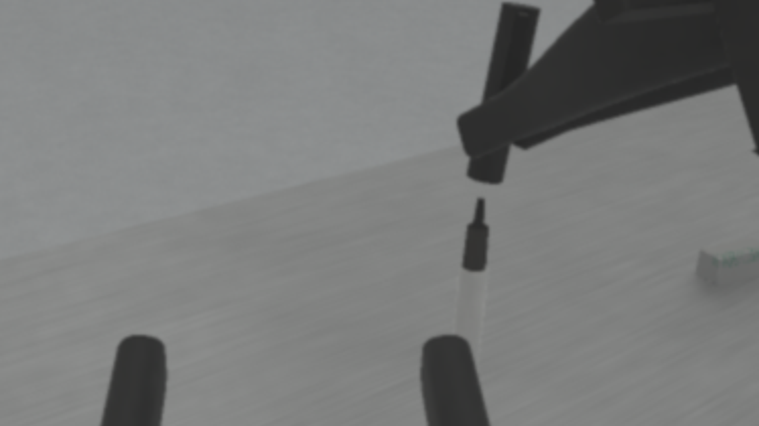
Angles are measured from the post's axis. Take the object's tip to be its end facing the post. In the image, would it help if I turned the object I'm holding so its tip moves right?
Yes

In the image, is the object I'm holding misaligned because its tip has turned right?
No

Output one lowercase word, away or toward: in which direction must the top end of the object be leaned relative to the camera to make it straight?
toward

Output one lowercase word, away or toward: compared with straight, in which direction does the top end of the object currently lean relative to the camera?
away

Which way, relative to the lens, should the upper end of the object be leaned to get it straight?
Toward the lens
